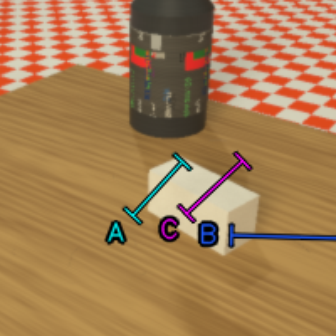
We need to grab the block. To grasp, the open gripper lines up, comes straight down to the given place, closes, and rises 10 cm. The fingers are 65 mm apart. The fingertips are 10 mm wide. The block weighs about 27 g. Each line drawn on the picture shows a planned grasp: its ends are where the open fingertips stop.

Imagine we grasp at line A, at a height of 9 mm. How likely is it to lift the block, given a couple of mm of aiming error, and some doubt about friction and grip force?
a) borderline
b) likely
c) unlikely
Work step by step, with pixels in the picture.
Open fingertips: (132, 215) and (182, 161)
Way in: clear.
The fingers overlap it by 16 mm from their tips.
They meet a corner or a slope.
That's too steep for friction to hold.
Answer: c
